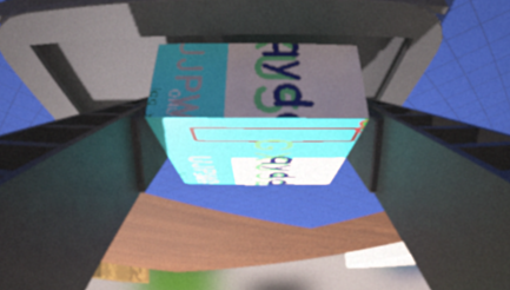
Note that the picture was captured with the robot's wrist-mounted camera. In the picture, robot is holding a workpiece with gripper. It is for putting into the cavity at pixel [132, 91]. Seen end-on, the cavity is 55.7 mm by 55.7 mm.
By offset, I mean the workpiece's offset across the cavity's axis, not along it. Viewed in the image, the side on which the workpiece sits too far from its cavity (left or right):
Right
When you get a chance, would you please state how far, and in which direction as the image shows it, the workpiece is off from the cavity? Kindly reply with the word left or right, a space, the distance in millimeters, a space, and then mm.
right 42.0 mm
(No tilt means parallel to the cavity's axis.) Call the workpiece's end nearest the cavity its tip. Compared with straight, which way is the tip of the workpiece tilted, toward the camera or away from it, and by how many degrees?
Toward the camera, 2°
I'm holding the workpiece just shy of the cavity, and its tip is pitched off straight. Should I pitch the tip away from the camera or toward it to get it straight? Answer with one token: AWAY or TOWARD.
AWAY
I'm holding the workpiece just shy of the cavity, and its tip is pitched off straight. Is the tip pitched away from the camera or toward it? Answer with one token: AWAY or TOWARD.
TOWARD
